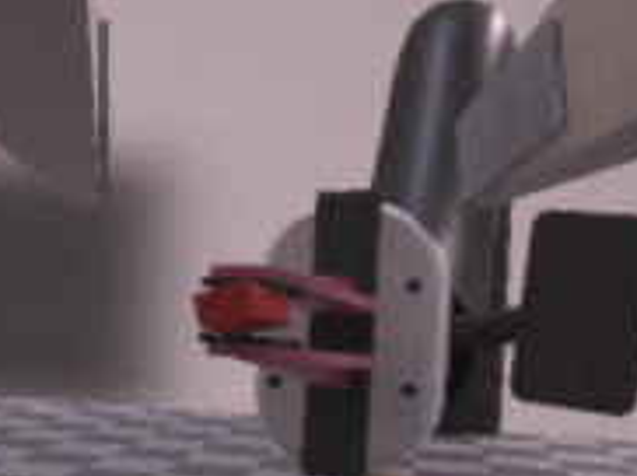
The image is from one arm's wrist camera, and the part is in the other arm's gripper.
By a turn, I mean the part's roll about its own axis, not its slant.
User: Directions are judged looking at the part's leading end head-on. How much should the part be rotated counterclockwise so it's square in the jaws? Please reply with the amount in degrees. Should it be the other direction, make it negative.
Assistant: -17.1
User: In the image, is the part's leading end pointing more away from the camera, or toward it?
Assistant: Toward
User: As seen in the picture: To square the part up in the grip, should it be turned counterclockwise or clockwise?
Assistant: Clockwise
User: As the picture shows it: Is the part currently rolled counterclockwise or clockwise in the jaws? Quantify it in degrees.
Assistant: 17.1 degrees counterclockwise
